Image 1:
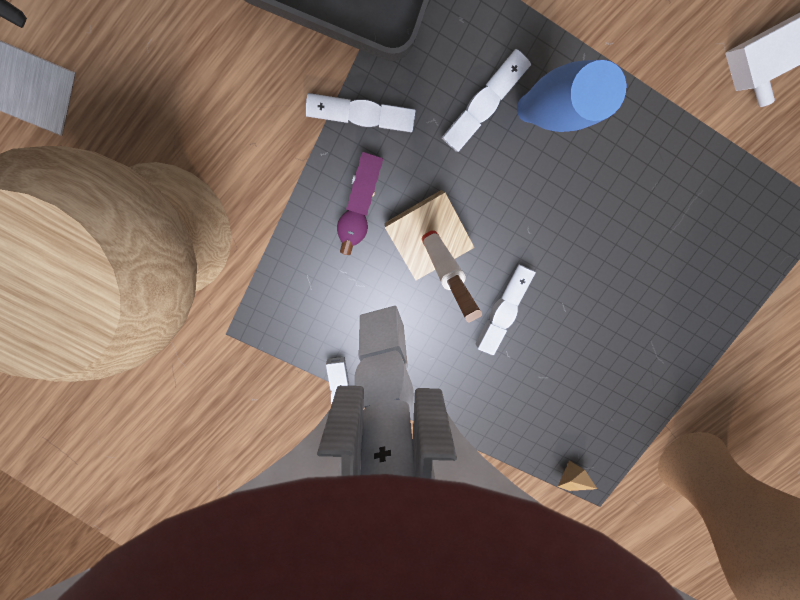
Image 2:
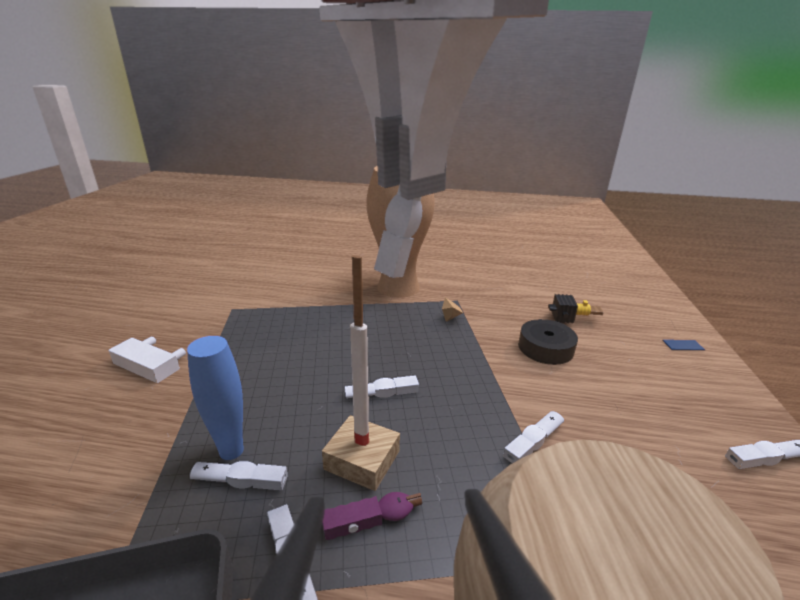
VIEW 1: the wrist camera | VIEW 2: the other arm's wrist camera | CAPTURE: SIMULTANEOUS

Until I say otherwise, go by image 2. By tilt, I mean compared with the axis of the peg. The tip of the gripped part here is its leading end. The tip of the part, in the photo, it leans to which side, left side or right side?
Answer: left

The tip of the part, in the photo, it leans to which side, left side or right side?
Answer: left

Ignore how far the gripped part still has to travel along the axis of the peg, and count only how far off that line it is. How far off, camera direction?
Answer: 25.1 mm too close to the camera.

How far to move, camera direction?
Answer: 25.1 mm away from the camera.

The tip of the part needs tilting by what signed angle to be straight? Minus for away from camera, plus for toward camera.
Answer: -10°

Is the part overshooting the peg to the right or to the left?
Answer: right

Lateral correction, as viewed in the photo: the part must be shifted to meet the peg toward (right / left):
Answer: Left
